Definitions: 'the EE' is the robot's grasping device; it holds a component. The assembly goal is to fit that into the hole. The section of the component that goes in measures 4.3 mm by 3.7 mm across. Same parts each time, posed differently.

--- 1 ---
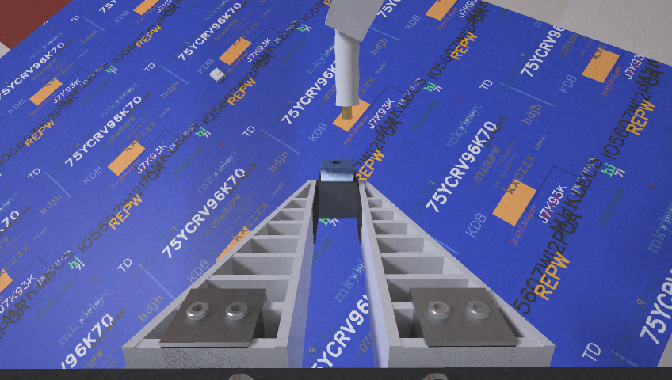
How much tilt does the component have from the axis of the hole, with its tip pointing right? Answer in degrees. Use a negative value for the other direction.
0.9
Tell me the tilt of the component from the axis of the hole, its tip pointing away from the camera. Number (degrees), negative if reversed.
-1.7
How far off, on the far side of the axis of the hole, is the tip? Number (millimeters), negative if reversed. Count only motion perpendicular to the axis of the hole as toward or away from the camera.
-1
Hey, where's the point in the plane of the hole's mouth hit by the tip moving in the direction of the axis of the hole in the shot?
[347, 163]

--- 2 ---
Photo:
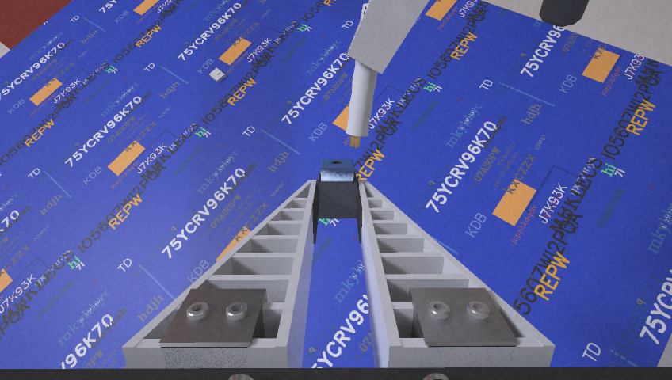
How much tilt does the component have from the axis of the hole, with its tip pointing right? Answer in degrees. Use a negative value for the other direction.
-7.0
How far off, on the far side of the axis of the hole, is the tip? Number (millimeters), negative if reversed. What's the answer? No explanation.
1
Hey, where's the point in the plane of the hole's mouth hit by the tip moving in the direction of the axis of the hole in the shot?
[355, 162]

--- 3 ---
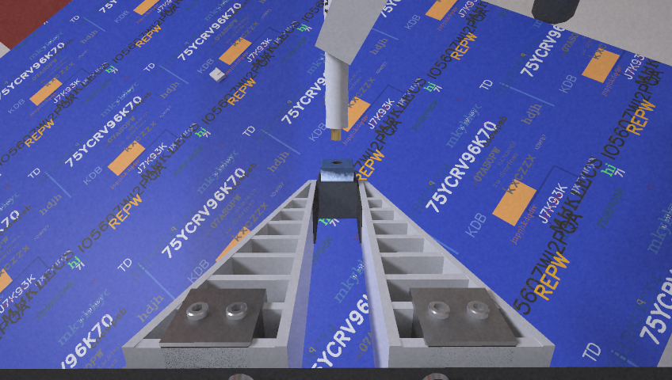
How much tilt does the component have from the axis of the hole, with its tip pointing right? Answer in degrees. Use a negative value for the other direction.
0.0
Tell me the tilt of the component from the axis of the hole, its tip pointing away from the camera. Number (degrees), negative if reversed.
0.0
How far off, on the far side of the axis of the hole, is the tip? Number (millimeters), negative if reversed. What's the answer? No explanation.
0
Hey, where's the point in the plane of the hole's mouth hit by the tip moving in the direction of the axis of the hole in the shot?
[337, 162]

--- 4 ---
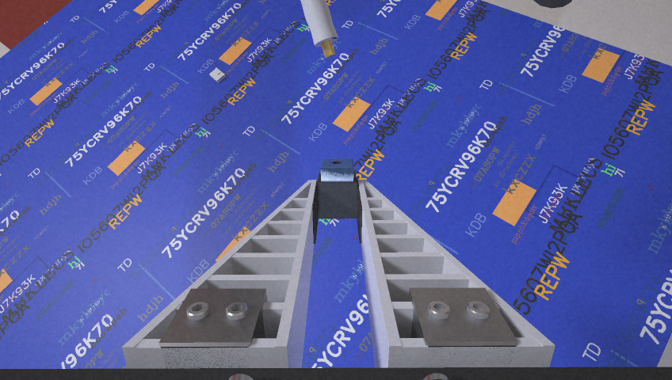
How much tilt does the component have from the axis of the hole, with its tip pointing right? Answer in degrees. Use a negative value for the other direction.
18.3
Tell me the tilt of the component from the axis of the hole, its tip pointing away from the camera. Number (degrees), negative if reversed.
-10.8
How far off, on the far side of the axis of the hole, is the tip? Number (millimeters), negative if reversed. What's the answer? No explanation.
-2
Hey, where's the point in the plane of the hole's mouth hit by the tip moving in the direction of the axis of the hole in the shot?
[332, 164]

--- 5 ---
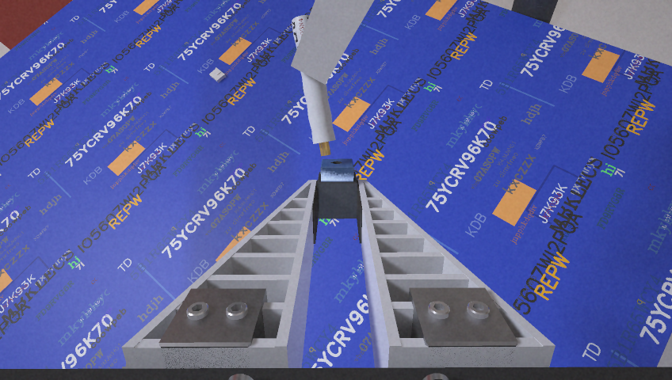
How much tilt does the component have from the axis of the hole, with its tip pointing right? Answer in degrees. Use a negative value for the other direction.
9.4
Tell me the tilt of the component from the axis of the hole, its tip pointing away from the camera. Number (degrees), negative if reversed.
-12.2
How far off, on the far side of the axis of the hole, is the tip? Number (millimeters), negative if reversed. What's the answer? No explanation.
-5
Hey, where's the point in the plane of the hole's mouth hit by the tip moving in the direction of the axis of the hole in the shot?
[327, 165]

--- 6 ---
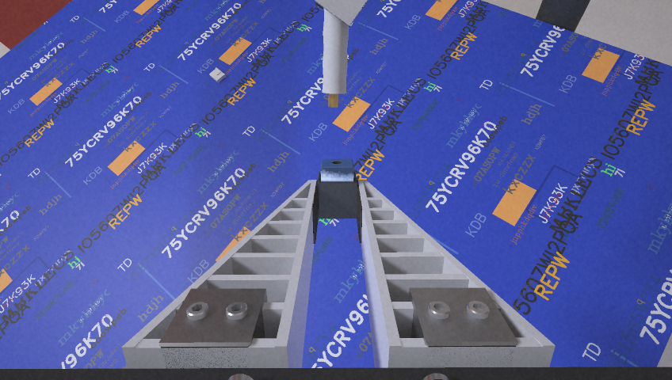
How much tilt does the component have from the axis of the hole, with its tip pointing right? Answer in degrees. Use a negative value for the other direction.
-2.0
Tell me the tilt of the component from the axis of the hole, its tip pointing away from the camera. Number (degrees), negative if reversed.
0.1
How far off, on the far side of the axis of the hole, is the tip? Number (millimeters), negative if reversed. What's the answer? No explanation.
-2
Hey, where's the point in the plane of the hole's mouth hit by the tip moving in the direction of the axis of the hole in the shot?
[334, 164]

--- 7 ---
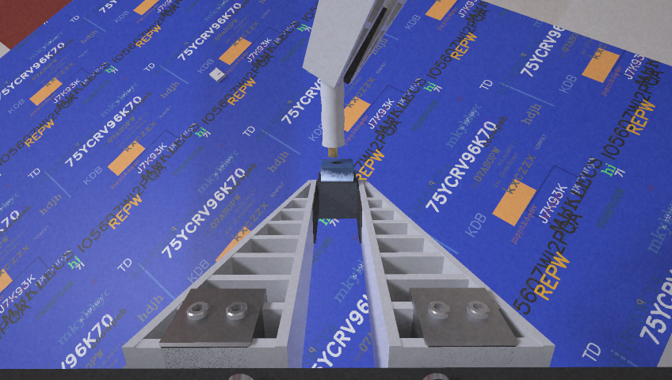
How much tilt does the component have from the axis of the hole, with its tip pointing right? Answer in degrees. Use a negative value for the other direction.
0.8
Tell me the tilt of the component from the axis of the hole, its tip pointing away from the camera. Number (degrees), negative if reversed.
3.9
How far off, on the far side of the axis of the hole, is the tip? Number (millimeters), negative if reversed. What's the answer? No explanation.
0
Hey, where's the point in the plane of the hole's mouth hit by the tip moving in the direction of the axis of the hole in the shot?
[333, 162]

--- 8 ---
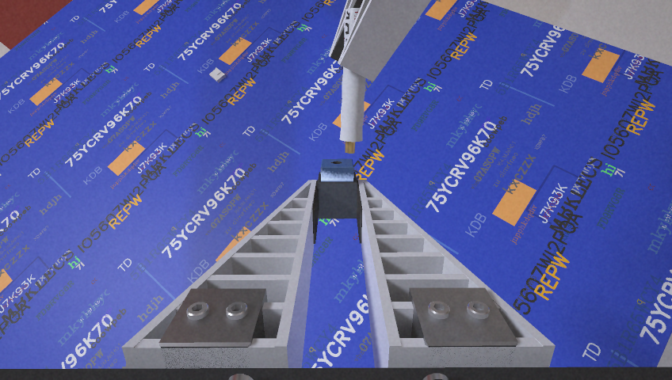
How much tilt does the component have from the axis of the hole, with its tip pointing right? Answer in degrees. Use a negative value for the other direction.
-2.3
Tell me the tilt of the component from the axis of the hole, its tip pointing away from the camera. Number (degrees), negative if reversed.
-2.2
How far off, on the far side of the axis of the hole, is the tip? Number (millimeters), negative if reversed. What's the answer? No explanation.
-3
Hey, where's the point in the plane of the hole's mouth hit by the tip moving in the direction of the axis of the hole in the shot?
[350, 164]
